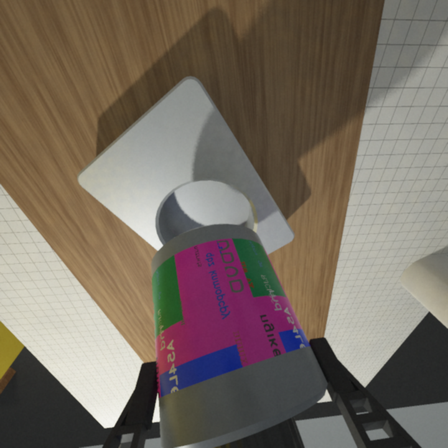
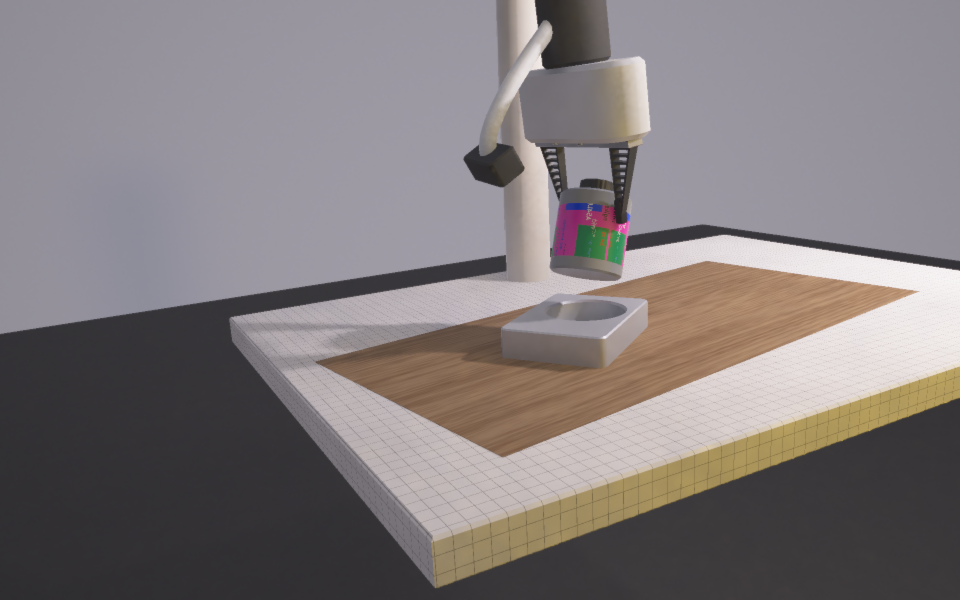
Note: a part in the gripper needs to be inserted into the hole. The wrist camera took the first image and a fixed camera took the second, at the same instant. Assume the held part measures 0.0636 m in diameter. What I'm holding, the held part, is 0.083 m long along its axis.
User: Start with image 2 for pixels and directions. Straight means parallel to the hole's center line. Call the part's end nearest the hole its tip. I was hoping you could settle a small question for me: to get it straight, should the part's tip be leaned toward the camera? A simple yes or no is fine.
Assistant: No
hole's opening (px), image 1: (207, 227)
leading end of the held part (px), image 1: (208, 256)
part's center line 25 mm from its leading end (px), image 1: (218, 298)
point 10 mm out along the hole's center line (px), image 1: (207, 235)
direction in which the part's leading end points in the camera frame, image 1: [-0.27, -0.76, 0.60]
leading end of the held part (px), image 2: (584, 274)
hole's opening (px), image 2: (585, 309)
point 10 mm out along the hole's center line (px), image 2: (585, 298)
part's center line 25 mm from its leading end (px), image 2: (588, 246)
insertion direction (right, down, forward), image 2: [0.05, 0.97, 0.24]
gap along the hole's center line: 32 mm
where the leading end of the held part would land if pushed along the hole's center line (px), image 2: (585, 309)
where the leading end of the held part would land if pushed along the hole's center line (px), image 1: (207, 227)

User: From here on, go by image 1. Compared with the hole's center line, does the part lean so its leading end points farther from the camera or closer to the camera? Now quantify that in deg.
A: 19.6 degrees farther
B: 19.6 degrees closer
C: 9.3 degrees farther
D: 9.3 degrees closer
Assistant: B
